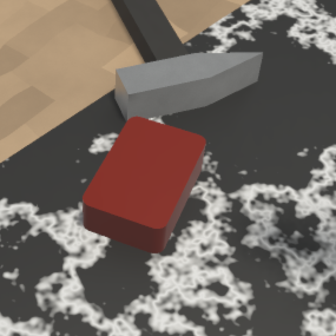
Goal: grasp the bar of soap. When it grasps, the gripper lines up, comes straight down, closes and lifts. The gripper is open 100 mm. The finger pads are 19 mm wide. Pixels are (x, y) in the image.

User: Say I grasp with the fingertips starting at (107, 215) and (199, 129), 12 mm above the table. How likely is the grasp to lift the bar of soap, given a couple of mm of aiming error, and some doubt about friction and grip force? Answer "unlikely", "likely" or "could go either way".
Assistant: unlikely
